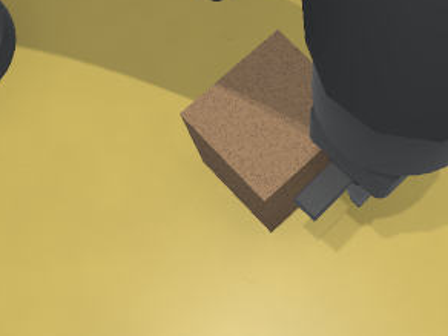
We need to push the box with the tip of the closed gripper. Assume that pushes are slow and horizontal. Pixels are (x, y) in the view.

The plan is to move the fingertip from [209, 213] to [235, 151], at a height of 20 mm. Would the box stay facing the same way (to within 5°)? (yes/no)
no

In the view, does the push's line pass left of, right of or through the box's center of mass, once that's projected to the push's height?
Left of it

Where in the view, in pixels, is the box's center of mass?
[274, 139]
